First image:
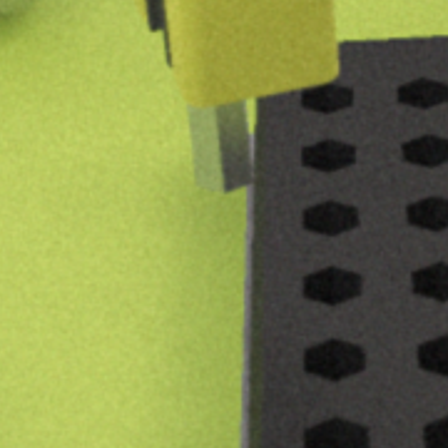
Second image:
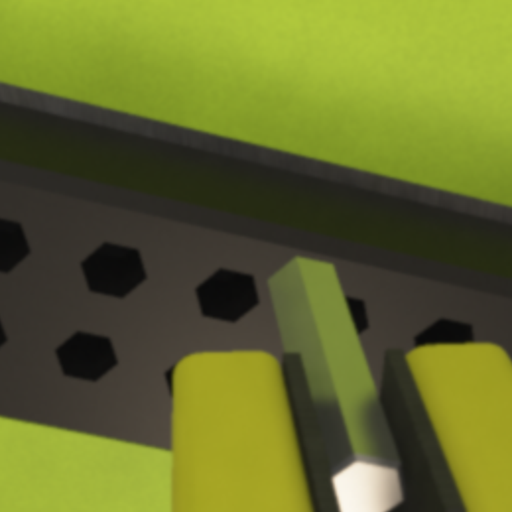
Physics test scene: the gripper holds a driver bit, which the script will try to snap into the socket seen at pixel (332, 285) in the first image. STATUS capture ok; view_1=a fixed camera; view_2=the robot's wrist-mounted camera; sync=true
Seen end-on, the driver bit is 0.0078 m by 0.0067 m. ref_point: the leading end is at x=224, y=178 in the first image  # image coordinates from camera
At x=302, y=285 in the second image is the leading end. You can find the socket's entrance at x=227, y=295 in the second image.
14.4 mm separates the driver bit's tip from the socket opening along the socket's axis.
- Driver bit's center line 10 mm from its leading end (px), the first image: x=217, y=108
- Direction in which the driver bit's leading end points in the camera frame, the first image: [0.14, 0.88, 0.45]
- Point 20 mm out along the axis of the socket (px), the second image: x=246, y=400
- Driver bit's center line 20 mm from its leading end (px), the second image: x=338, y=407
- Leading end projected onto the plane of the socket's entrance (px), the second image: x=282, y=217
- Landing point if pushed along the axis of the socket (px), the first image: x=234, y=275

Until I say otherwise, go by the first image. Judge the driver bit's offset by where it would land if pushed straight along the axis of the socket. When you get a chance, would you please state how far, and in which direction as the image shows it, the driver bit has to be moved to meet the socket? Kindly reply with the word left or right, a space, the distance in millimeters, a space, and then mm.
right 11.6 mm

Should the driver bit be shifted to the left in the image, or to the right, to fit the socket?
It should be shifted to the right.

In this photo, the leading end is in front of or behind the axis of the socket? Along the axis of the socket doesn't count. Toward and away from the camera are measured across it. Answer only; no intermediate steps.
Behind

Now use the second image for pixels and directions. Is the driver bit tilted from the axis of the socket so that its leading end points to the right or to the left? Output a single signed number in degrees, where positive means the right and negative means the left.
0
